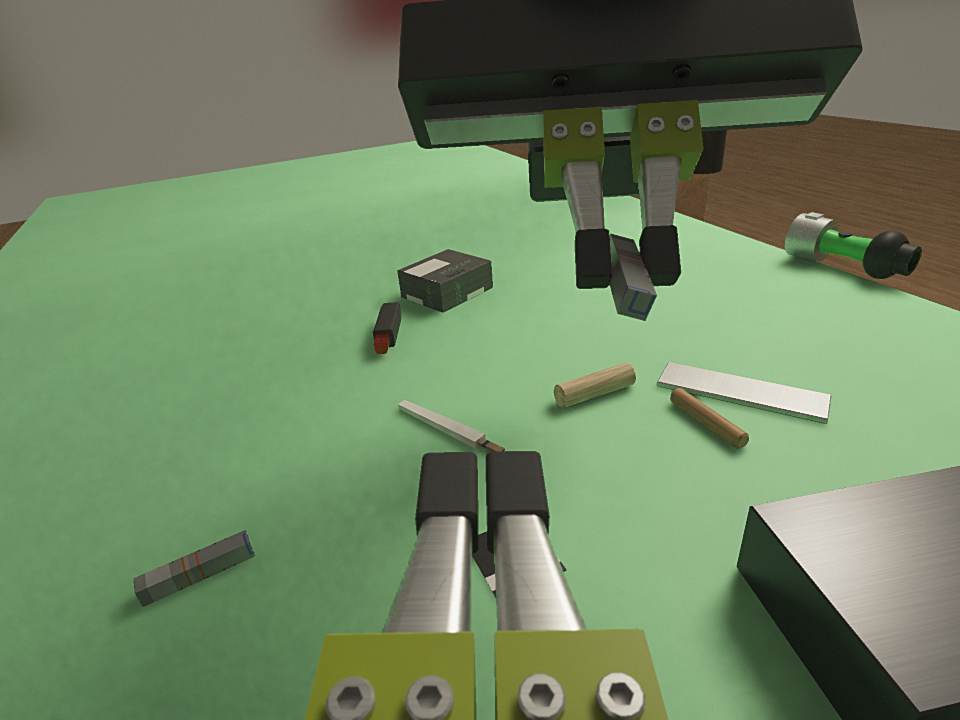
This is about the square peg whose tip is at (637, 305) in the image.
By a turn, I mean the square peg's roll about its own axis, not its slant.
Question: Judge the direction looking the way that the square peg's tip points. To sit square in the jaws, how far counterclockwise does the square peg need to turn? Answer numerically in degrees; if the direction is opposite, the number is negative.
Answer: -18
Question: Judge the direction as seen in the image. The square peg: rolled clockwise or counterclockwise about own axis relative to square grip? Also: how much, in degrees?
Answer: 18° clockwise
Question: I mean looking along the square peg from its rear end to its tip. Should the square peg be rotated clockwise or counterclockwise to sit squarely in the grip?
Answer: Clockwise
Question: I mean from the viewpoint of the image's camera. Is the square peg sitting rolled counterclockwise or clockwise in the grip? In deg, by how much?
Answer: 18° clockwise
